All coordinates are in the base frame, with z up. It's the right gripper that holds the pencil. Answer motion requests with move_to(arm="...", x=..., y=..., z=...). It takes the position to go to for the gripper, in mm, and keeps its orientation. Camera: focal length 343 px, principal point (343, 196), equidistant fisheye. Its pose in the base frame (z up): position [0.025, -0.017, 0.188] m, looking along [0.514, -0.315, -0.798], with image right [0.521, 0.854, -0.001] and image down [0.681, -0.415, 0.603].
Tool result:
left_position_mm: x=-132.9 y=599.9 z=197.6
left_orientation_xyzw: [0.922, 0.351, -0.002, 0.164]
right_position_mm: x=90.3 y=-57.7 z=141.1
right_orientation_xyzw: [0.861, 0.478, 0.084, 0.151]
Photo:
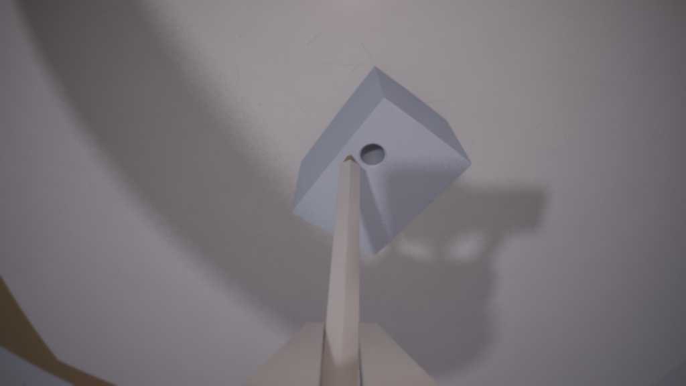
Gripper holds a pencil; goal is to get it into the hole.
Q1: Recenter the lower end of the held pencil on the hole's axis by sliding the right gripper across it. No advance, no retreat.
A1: move_to(arm="right", x=96.4, y=-49.1, z=141.1)
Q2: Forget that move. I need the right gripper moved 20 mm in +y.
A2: move_to(arm="right", x=90.3, y=-37.7, z=141.1)
